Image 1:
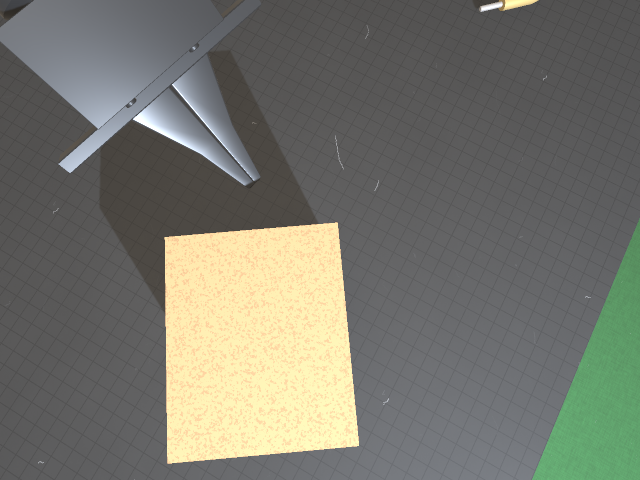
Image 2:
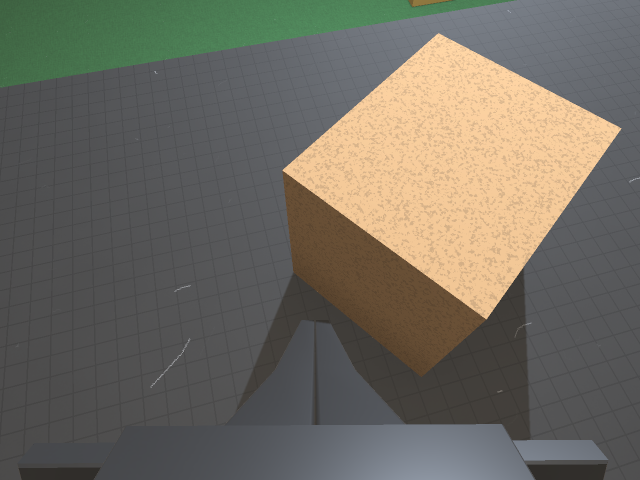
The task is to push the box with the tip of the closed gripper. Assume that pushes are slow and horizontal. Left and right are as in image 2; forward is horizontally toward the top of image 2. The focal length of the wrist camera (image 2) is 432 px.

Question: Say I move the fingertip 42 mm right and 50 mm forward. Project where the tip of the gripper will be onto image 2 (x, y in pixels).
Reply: (422, 203)

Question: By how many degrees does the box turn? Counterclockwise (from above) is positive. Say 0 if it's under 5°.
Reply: 0

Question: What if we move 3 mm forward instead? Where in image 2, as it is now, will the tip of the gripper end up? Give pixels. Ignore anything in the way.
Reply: (315, 317)

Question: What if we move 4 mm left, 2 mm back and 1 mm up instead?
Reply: (303, 332)

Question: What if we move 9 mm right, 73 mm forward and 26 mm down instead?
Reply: (335, 191)

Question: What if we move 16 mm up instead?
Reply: (315, 312)

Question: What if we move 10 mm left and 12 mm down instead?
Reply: (288, 337)

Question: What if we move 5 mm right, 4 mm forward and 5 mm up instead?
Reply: (330, 310)

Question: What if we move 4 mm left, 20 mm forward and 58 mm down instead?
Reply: (307, 322)

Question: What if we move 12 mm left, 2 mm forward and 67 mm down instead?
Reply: (288, 366)
